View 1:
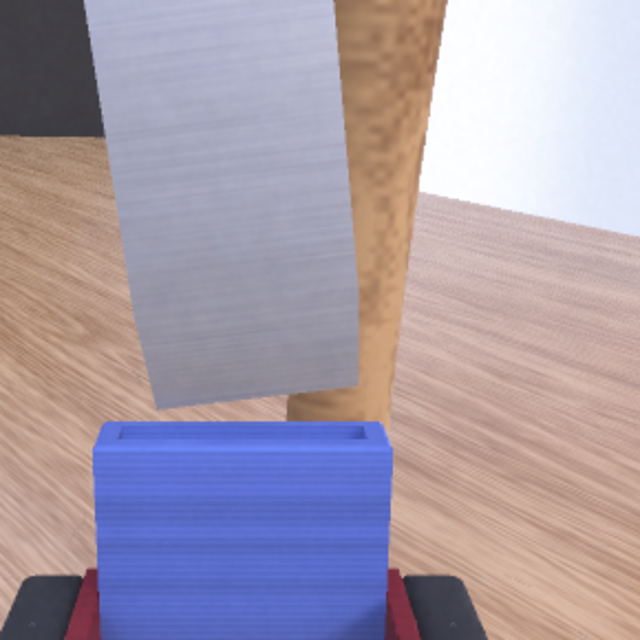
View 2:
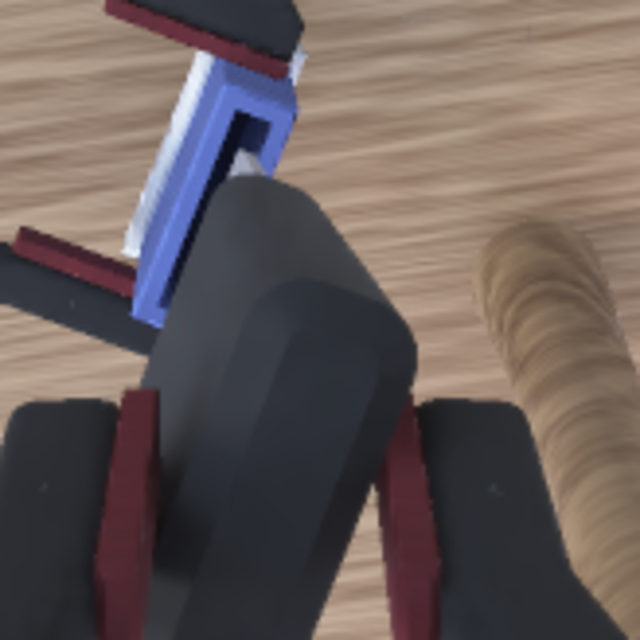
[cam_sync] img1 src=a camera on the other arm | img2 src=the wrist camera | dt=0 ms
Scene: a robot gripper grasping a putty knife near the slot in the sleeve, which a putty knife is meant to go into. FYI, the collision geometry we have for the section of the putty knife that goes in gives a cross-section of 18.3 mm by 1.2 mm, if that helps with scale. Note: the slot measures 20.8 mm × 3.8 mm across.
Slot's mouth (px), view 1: [242, 432]
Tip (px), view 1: [257, 397]
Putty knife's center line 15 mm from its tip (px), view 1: [235, 215]
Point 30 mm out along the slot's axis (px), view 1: [242, 53]
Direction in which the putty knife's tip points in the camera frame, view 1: [0.12, 0.92, 0.36]
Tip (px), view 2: [209, 235]
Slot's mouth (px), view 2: [214, 216]
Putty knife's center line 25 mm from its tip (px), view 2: [218, 274]
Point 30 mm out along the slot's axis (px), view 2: [214, 302]
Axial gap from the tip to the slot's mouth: 3.1 mm
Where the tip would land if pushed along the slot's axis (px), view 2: [209, 227]
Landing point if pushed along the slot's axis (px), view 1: [257, 432]
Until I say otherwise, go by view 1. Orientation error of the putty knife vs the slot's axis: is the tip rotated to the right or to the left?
Right
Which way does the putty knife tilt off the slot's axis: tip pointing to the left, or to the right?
Right
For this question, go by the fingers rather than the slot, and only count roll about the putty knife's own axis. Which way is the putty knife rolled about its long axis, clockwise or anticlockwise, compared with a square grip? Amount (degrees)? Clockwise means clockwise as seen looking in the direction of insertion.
21.3 deg clockwise
